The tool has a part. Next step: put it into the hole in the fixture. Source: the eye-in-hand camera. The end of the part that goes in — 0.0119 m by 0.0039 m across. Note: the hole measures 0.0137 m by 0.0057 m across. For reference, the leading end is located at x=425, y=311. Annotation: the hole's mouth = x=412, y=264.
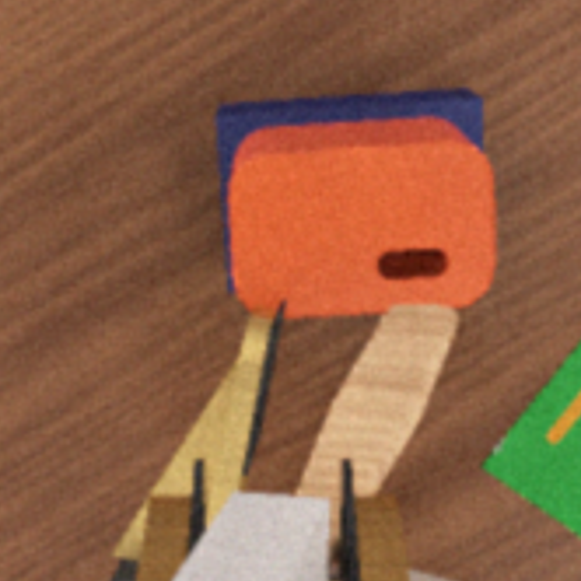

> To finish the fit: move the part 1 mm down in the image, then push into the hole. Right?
No. That move goes the wrong way. Swing the part's tail end 11.8° right, pivoting on its leading end. Turn it 3.5° counterclockwise, as seen from its tail end. Shift the part 1 mm up in the image. Then slide it straight in.
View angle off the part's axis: 14.8°
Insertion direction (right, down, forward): [0.00, -0.36, 0.93]
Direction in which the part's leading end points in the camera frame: [0.21, -0.36, 0.91]
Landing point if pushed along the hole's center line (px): x=409, y=271
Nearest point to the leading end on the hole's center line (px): x=429, y=303
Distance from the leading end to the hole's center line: 2 mm
